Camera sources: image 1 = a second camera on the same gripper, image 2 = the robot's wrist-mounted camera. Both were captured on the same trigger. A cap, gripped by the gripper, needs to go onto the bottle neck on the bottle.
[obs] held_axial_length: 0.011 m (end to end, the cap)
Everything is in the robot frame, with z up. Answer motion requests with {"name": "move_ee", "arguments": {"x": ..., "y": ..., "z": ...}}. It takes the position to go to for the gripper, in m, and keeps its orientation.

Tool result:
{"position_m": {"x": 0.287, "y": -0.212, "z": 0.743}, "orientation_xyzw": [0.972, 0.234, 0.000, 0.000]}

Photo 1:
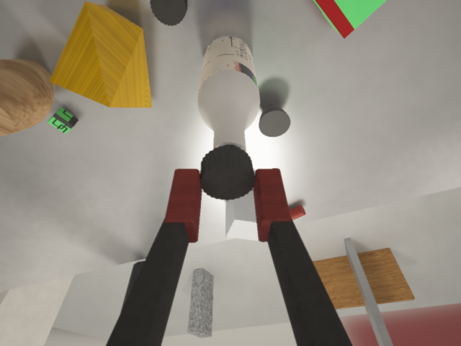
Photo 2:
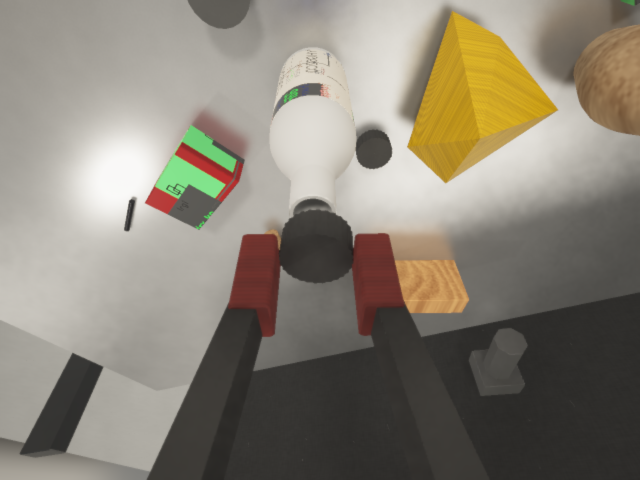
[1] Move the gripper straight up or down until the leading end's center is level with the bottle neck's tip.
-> {"name": "move_ee", "arguments": {"x": 0.287, "y": -0.212, "z": 0.734}}
